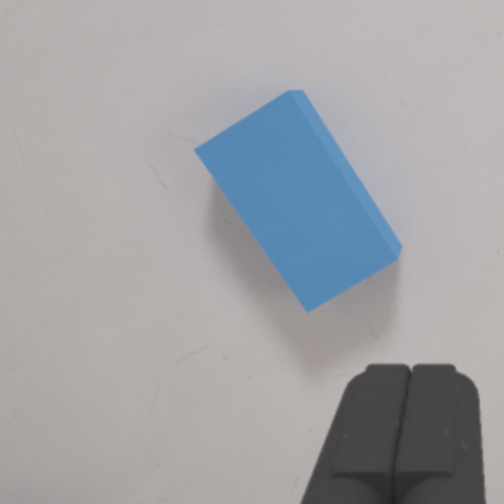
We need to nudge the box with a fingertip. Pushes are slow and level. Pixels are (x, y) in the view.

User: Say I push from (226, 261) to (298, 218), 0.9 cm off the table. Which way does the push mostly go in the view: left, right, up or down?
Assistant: right

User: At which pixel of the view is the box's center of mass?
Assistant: (305, 201)

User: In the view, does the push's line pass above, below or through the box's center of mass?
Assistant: Below it

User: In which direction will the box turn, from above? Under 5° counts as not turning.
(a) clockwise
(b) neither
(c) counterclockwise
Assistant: c
